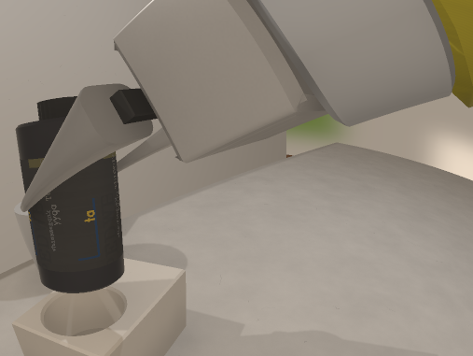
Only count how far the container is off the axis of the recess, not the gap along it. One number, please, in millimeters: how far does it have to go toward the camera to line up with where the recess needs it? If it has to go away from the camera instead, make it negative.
+3 mm
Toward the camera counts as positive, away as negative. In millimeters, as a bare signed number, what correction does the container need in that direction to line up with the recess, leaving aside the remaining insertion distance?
3
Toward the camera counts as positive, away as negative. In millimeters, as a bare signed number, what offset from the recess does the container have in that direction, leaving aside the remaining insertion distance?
-3
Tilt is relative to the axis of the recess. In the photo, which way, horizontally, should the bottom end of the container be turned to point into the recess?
Right
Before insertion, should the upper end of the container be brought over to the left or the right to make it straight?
left
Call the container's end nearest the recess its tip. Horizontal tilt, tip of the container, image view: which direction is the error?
Left
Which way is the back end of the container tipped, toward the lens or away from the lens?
Away from the lens
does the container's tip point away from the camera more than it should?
no
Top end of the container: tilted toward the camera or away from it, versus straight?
Away
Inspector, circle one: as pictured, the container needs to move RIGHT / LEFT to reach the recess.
Left
